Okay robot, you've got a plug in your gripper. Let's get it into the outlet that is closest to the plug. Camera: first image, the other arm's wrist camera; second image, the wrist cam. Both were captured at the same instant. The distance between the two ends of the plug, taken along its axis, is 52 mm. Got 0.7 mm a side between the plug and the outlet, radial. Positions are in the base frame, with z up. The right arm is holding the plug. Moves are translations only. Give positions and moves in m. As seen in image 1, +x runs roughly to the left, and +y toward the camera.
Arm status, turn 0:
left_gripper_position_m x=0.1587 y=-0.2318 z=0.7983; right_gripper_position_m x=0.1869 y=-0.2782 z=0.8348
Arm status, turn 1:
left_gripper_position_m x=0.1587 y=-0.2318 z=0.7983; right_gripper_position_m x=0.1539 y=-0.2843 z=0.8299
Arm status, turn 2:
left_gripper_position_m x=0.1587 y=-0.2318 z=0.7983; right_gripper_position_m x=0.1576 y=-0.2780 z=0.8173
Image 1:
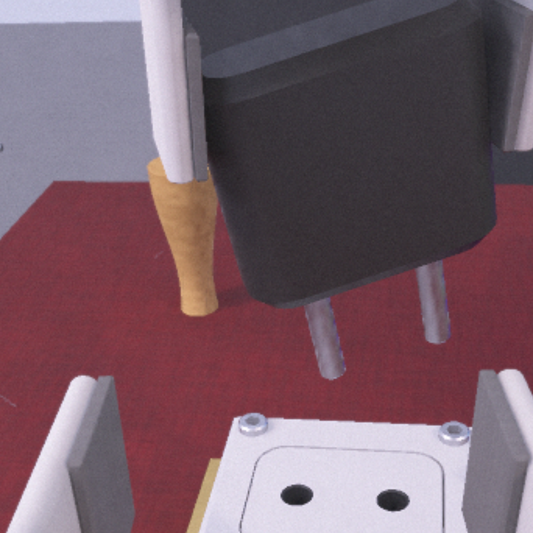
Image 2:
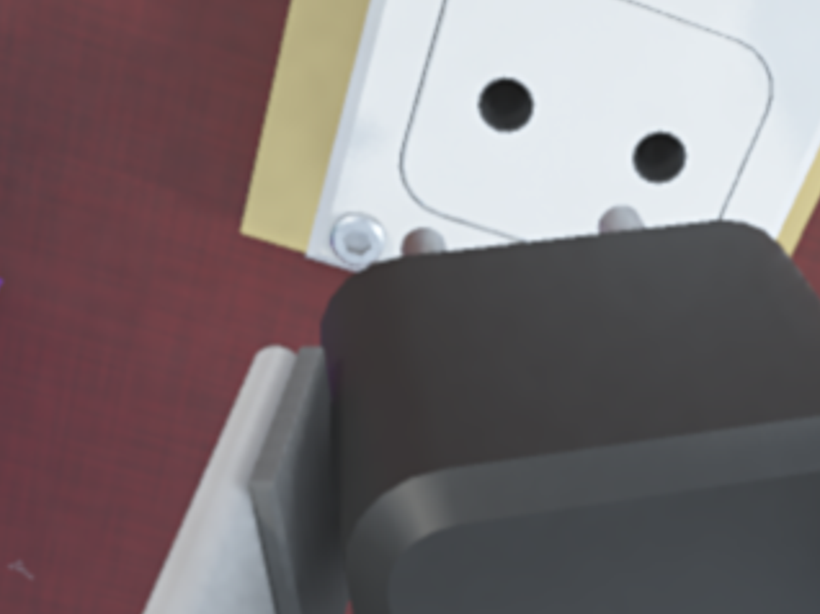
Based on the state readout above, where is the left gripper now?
x=0.1587 y=-0.2318 z=0.7983
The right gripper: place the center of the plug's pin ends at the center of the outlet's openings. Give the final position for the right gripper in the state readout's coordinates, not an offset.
x=0.1648 y=-0.2776 z=0.7844
